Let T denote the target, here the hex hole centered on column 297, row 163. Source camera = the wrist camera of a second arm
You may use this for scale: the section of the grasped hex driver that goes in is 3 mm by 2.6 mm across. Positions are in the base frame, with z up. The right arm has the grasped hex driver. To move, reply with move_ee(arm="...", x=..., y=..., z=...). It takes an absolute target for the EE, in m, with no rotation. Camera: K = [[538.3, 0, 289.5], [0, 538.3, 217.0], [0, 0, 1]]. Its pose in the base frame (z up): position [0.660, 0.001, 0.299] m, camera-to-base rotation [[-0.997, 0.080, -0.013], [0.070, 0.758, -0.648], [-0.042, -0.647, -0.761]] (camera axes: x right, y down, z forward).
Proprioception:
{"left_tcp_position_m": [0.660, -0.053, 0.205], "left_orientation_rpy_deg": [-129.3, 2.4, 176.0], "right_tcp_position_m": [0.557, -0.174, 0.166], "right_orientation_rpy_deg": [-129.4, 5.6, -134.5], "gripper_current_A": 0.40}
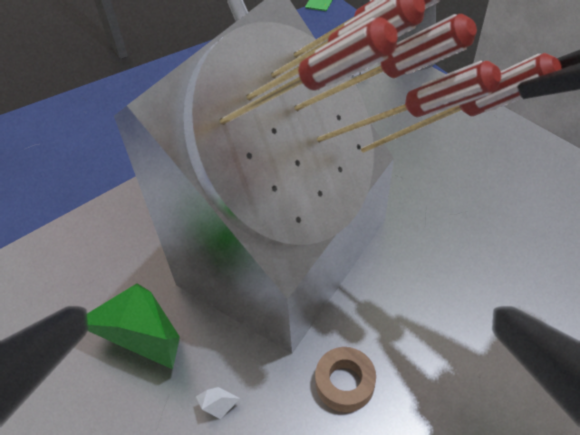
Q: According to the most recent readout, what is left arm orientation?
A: [-129.3, 2.4, 176.0]

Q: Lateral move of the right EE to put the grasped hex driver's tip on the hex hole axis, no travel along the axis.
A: move_ee(arm="right", x=0.586, y=-0.156, z=0.180)

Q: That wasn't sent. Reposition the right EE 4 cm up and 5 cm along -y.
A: move_ee(arm="right", x=0.557, y=-0.224, z=0.206)
